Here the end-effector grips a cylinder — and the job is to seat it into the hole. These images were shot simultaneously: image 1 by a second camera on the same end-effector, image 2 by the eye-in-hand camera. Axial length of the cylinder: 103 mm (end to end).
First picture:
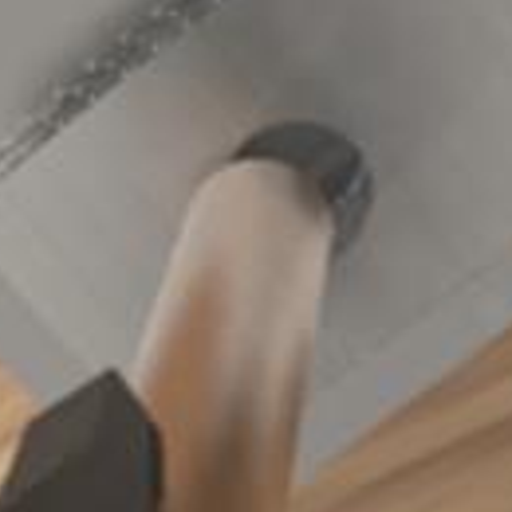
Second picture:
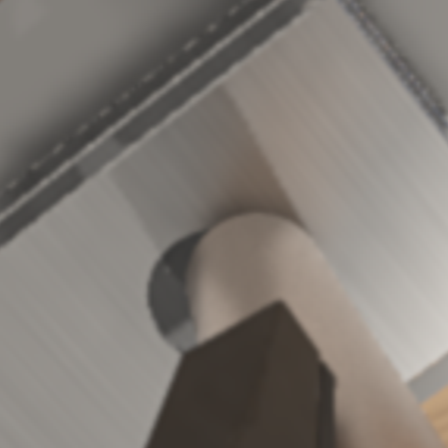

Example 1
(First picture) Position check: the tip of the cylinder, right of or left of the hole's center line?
Left
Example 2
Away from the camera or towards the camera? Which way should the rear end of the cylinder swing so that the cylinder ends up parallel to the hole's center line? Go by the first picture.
Towards
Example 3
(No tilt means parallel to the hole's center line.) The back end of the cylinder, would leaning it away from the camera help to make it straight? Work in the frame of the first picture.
No
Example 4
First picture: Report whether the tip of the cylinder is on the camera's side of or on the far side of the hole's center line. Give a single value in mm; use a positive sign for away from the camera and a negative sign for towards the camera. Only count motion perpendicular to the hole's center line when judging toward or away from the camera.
3
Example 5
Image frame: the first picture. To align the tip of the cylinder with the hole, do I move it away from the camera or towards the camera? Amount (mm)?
3 mm towards
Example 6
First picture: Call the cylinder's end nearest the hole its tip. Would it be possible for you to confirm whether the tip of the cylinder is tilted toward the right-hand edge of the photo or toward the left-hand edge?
It is tilted toward the right-hand edge.
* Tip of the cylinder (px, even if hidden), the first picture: [261, 221]
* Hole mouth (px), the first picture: [297, 194]
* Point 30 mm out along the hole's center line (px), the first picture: [300, 257]
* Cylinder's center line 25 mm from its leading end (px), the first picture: [242, 297]
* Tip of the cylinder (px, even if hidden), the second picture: [254, 278]
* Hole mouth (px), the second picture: [219, 297]
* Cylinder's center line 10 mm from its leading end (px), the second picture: [262, 296]
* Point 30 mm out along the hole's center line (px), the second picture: [215, 386]
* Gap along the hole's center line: 1 mm
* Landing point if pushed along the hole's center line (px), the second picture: [254, 275]
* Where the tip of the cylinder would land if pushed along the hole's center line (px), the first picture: [261, 218]
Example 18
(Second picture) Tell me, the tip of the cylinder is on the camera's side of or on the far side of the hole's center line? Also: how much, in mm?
3 mm to the camera's side
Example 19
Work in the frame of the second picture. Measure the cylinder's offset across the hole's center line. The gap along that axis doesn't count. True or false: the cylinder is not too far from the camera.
True
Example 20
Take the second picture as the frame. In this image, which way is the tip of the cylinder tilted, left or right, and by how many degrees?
Left, 5 degrees
